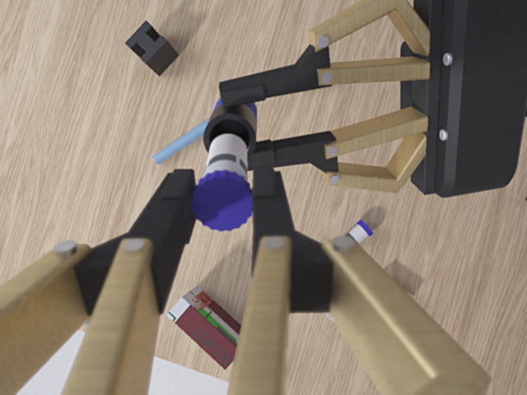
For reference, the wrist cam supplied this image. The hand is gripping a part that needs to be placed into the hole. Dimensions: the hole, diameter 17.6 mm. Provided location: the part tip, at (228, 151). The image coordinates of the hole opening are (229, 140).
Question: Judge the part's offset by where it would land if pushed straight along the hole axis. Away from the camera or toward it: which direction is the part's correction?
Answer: Toward the camera.

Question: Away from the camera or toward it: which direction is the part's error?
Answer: Away from the camera.

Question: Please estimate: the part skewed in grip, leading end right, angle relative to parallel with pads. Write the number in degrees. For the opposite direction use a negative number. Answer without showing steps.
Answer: -2.3

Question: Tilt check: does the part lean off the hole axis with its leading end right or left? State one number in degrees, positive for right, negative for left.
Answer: -2.2

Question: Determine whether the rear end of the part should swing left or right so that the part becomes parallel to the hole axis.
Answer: left
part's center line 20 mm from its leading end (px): (226, 169)
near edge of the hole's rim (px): (234, 121)
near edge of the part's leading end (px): (232, 135)
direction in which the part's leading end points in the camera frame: [-0.04, -0.45, 0.89]
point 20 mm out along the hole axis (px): (226, 156)
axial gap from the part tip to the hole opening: 6.2 mm
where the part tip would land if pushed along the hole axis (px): (229, 146)
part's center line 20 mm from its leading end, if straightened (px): (224, 169)
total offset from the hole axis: 2.9 mm
